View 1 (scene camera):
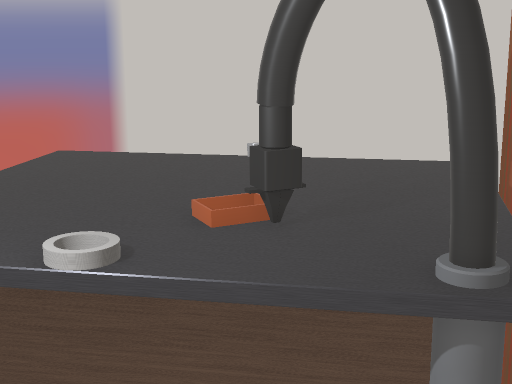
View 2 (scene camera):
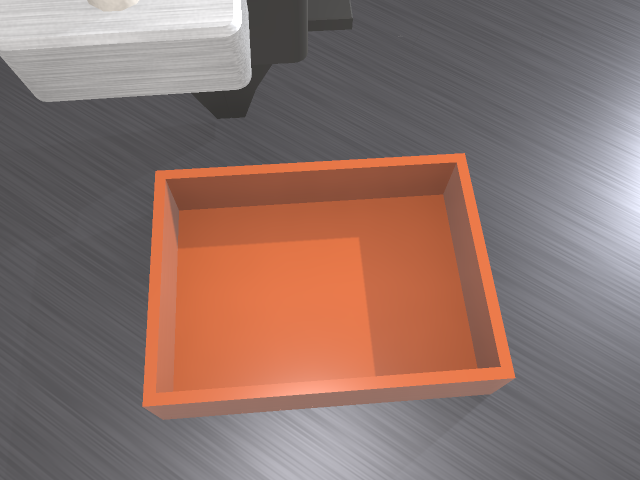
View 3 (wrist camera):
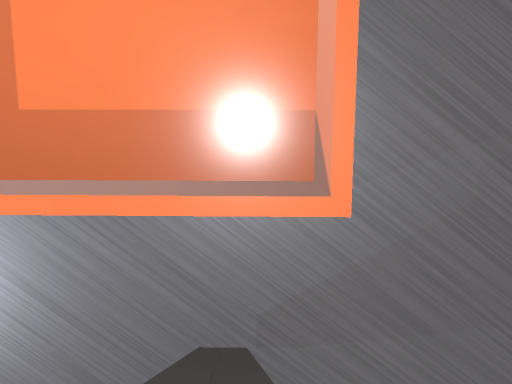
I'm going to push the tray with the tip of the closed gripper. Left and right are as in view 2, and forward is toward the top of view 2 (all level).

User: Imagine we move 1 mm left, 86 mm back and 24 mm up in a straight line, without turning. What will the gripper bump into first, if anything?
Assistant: The tray
